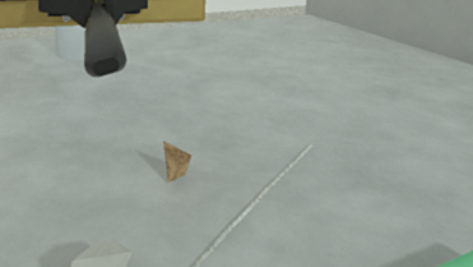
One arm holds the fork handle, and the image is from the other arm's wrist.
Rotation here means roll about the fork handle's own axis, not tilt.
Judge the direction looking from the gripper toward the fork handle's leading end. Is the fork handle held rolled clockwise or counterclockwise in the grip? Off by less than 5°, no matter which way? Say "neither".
clockwise
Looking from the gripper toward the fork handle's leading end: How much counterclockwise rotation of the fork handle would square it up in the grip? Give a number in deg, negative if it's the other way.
14
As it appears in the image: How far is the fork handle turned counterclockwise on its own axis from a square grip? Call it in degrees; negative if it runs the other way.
14
